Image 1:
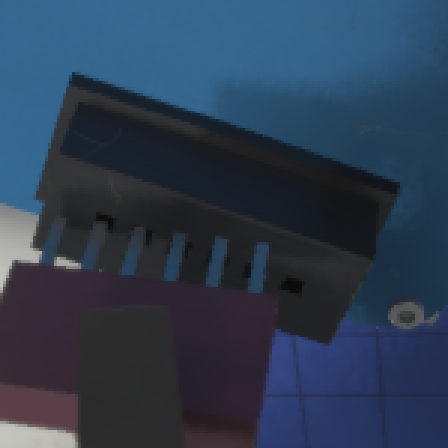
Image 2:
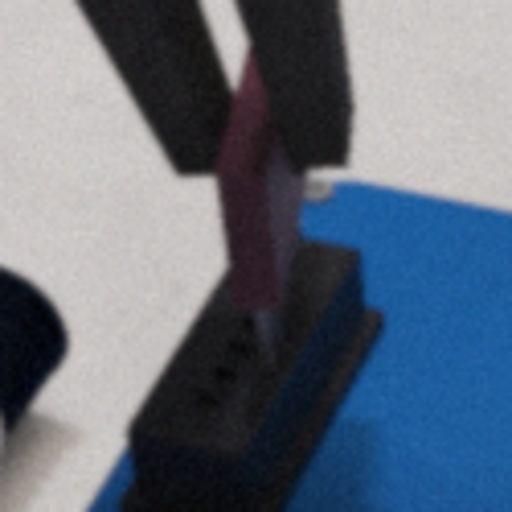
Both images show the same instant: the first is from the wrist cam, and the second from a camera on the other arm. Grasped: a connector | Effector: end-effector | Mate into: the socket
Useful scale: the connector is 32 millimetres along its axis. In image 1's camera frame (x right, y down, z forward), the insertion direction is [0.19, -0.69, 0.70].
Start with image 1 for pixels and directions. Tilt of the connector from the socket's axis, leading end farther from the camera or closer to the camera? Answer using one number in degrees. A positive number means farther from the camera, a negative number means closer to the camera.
0
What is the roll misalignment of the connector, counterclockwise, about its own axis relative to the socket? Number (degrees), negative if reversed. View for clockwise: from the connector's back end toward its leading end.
+14
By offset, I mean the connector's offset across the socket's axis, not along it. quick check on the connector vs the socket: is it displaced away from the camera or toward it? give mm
toward the camera, 3.8 mm
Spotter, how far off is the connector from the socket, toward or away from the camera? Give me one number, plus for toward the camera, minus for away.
+3.8 mm
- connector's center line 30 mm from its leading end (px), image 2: [260, 108]
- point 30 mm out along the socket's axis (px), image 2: [220, 146]
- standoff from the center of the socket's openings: 2.4 mm
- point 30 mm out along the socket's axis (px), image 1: [158, 425]
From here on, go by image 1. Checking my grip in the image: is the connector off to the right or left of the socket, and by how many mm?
Left, 5.2 mm
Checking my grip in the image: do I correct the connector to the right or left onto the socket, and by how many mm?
Right, 5.2 mm
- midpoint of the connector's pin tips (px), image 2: [283, 297]
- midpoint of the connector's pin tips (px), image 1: [160, 234]
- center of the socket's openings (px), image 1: [198, 255]
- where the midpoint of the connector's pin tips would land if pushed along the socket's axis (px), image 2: [285, 311]
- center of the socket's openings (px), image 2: [246, 333]
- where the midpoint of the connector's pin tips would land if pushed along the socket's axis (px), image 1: [164, 223]
